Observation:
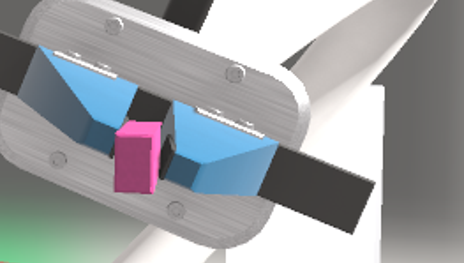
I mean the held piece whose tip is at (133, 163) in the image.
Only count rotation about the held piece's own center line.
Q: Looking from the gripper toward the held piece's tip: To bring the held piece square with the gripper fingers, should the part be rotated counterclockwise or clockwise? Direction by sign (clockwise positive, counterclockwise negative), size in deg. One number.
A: -21

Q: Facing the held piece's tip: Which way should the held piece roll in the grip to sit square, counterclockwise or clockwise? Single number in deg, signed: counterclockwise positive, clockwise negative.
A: -21

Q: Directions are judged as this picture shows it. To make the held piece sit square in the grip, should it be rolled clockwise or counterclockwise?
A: Clockwise

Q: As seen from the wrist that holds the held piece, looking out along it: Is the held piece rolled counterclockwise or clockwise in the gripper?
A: Clockwise
